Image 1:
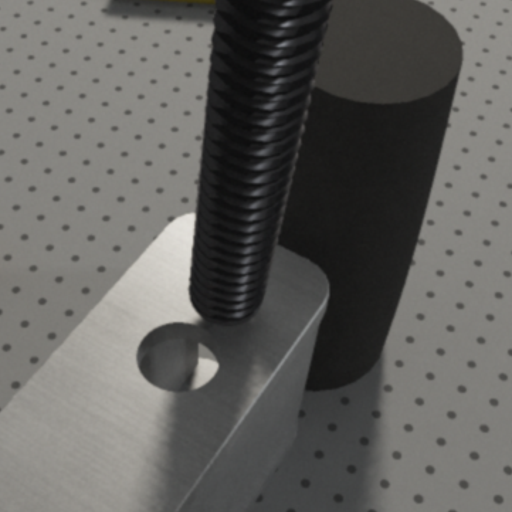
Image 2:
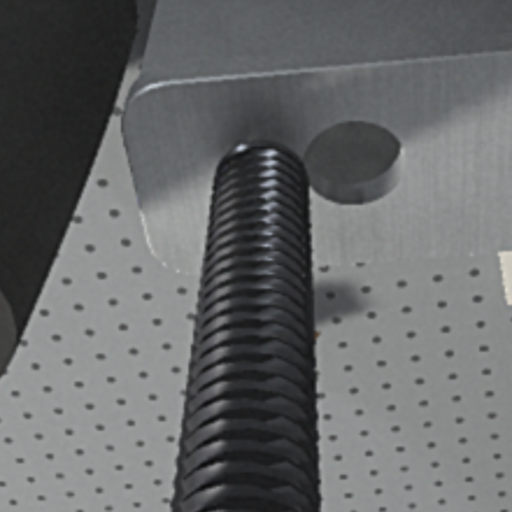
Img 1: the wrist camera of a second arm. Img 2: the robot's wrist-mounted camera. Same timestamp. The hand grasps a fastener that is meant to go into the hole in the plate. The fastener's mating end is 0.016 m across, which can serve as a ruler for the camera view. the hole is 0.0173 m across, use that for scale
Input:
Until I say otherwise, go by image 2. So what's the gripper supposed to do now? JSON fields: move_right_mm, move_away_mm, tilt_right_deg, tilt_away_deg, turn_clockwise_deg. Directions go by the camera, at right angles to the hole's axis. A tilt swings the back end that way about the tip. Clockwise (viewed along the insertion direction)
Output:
{"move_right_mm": 15.4, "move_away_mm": 0.9, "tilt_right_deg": 0, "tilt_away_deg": 4, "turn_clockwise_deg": 0}
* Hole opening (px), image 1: x=178, y=356
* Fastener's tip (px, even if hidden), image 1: x=225, y=296
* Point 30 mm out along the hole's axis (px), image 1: x=174, y=260
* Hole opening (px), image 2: x=354, y=164
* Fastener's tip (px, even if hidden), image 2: x=261, y=179
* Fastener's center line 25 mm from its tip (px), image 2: x=257, y=273
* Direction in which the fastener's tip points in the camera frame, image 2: [0.00, -0.51, 0.86]
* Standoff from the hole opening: 4.5 mm
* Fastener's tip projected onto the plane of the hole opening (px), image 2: x=261, y=163
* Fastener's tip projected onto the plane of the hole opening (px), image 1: x=224, y=309
